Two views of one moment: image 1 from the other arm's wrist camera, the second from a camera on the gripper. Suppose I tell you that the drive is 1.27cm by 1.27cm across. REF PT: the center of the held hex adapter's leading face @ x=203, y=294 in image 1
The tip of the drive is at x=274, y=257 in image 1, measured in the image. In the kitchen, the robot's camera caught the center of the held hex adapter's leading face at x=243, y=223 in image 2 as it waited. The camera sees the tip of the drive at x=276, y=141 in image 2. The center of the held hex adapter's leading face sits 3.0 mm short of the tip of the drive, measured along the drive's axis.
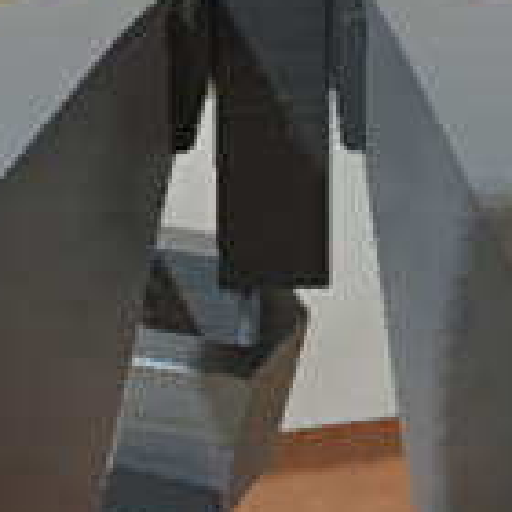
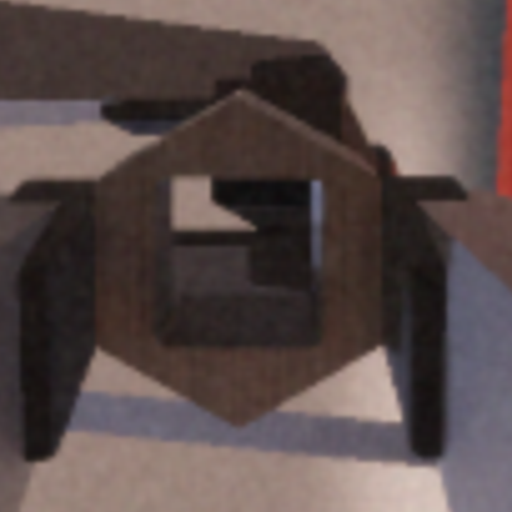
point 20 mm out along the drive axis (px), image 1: x=276, y=405
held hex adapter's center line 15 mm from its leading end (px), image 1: x=181, y=392
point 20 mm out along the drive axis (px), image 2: x=243, y=107
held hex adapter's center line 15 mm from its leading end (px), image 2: x=240, y=246
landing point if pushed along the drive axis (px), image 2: x=248, y=226
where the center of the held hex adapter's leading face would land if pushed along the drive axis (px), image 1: x=202, y=271

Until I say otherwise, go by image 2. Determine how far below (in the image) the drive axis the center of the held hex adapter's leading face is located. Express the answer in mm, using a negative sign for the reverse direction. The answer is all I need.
8.2

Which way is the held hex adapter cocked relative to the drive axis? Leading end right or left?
left

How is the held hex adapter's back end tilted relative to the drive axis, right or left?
right

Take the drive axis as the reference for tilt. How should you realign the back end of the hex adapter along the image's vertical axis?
Tilt it up

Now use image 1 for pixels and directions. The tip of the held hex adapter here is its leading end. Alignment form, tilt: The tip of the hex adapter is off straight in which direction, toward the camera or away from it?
The tip is off straight by 9° toward the camera.

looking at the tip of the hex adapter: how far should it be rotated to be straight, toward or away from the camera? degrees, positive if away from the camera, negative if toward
+9°
